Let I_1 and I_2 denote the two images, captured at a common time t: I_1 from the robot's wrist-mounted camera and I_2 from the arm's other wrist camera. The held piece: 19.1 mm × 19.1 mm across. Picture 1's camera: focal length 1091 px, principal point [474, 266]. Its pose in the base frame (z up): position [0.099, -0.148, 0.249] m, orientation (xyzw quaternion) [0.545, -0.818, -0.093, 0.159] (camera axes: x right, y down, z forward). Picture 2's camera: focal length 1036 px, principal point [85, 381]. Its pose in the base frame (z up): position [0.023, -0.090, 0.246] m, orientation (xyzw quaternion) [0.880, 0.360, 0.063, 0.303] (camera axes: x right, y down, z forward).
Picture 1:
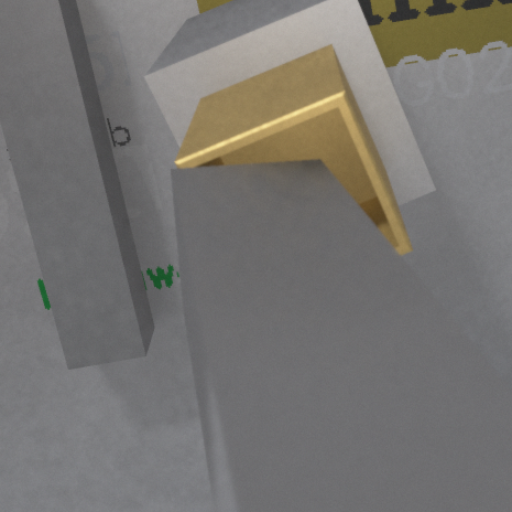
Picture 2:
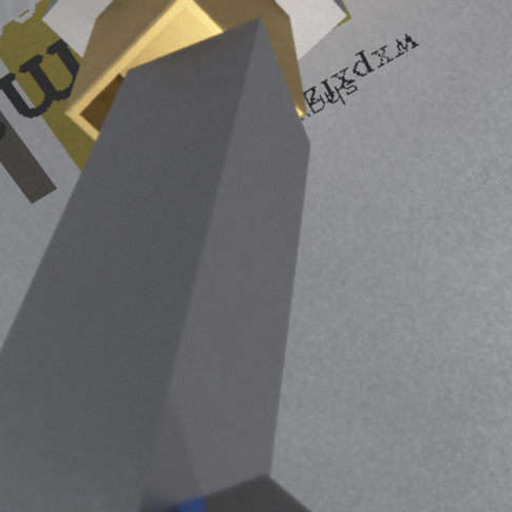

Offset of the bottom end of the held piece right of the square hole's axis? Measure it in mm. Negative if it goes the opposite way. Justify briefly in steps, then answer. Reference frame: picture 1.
Tip at [251, 235], square hole at [297, 208]
Gap along the axis ≈ 7.2 mm
Pushed straight in, it lands at [253, 219]
Its miss has a component of 43.8 px left
Scale that way ≈ 7.35 px/mm
Offset = 43.8 / 7.35 = 6.0 mm
=> -6.0

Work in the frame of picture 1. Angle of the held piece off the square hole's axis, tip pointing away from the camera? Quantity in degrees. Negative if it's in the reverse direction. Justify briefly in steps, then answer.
Tip at [251, 235]
50 mm back along its center line: [311, 381]
If it were straight, that would be at [234, 403]
The difference has a component of 20.7 px closer to the camera
At about 10.15 px/mm, that's 20.7 / 10.15 = 2.0 mm
Its back end leans asin(2.0 / 50) = 2° that way, so its tip points farther from the camera
=> 2

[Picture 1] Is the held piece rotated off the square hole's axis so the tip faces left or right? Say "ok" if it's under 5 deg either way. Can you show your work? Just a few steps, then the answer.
Tip at [251, 235]
50 mm back along its center line: [311, 381]
If it were straight, that would be at [234, 403]
The difference has a component of 77.0 px right
At about 11.32 px/mm, that's 77.0 / 11.32 = 6.8 mm
Its back end leans asin(6.8 / 50) = 8° that way, so its tip points left
=> left

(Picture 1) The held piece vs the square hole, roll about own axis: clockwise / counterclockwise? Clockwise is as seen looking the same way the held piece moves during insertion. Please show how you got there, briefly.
Across its tip, its midline runs from [176, 241] to [323, 229]
Matched to the square hole, that would run from [184, 266] to [317, 204]
So it's rolled about 21° clockwise
=> clockwise

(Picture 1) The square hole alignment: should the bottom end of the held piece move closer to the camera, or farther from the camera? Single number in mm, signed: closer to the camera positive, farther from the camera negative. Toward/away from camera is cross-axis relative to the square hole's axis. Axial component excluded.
1.9

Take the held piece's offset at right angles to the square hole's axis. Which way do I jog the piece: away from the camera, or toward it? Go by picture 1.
toward

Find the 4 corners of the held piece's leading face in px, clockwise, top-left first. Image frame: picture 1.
[170, 168], [320, 159], [327, 296], [183, 311]

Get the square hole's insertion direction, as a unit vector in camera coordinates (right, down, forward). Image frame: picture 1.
[-0.16, -0.33, 0.93]

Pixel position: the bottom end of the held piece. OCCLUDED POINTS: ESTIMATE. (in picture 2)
[219, 107]

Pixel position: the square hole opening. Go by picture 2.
[183, 113]

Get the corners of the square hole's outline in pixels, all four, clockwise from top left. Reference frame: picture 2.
[185, 5], [291, 113], [182, 210], [78, 114]

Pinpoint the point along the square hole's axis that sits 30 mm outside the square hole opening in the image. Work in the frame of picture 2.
[176, 205]

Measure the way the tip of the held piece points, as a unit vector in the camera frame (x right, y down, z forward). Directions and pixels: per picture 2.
[0.22, -0.64, 0.74]

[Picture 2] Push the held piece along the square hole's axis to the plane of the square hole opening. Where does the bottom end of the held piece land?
[219, 88]

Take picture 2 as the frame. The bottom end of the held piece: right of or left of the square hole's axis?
right

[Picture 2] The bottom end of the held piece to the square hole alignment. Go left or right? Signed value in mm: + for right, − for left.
-5.0

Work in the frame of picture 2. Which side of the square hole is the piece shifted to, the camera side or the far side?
The camera side, 3.8 mm.

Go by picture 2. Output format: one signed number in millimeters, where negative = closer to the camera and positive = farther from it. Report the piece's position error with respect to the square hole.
-3.8
